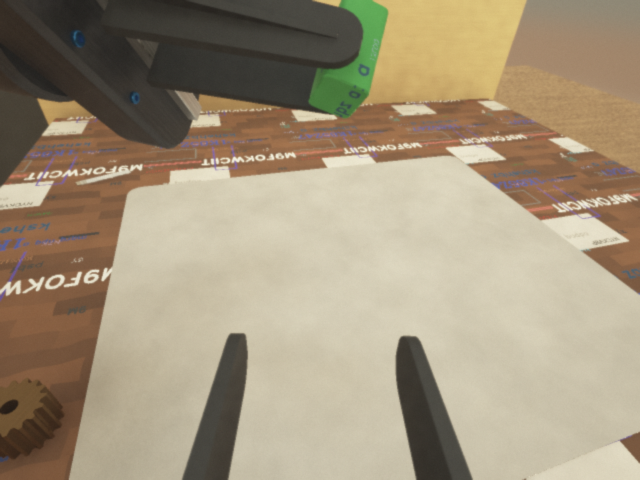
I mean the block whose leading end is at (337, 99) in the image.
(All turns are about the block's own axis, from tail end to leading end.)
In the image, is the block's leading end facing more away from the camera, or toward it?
Toward
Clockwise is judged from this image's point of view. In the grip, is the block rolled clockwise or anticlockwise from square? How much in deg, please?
Clockwise, 19.7°
